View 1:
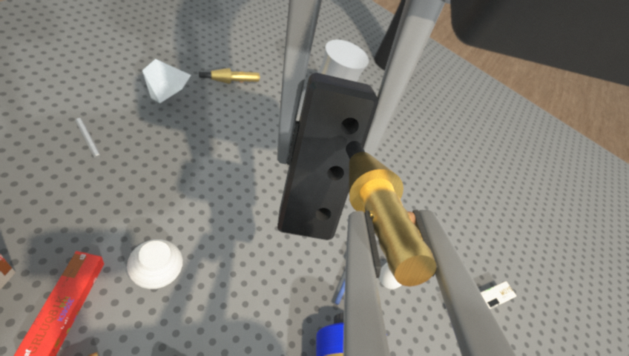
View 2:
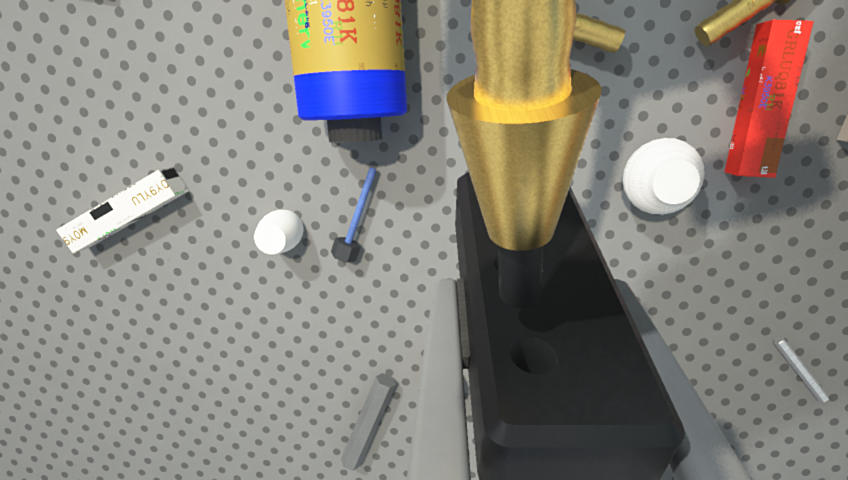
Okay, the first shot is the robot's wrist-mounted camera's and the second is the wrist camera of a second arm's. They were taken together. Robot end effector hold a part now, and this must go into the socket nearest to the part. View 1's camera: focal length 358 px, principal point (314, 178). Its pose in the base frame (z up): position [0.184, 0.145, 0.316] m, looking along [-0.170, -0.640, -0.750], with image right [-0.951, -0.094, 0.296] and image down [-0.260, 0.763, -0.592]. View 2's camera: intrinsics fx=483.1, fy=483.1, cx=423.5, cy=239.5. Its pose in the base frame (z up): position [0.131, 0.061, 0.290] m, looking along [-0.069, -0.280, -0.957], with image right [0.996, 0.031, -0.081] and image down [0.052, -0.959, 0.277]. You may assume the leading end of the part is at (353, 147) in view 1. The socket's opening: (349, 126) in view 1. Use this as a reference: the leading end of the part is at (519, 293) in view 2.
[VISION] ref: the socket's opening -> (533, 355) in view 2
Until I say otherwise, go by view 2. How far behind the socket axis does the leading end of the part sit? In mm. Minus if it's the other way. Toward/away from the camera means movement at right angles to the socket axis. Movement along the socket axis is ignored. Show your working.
View 2: tip at (519, 293), socket at (533, 355)
View 1: tip at (353, 147), socket at (349, 126)
Let g be the gap along the axis, d the offset away from view 2's camera, and s the offset to the right in view 2
s ≈ -4.4 mm
In view 2 it looks 10.1 mm out along the axis: 0.66 g + 0.75 d + 0.03 s = 10.1
In view 1 it looks -1.0 mm across the axis (right is positive): -0.73 d - 0.68 s = -1.0
Solving: g = 9.3 mm, d = 5.5 mm
Final answer: 5.5

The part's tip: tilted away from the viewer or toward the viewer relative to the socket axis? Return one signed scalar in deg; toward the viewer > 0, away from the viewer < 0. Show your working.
Tip at (519, 293)
30 mm back along its center line: (521, 145)
If it were straight, that would be at (544, 143)
The difference has a component of 3.8 px toward the viewer
At about 3.02 px/mm, that's 3.8 / 3.02 = 1.3 mm
Its back end leans asin(1.3 / 30) = 2° that way, so its tip points away from the viewer
Final answer: -2

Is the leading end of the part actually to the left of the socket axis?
Yes

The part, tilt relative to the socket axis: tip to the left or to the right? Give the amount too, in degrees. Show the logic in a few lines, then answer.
Tip at (519, 293)
30 mm back along its center line: (521, 145)
If it were straight, that would be at (544, 143)
The difference has a component of 22.2 px to the left
At about 6.95 px/mm, that's 22.2 / 6.95 = 3.2 mm
Its back end leans asin(3.2 / 30) = 6° that way, so its tip points to the right
Final answer: 6° right
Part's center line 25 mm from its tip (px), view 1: (367, 175)
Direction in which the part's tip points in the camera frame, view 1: [-0.13, -0.51, 0.85]
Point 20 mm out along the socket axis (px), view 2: (550, 272)
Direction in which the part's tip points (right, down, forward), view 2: [0.11, 0.79, 0.60]
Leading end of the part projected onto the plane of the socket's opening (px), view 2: (514, 328)
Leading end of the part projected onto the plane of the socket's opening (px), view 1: (351, 139)
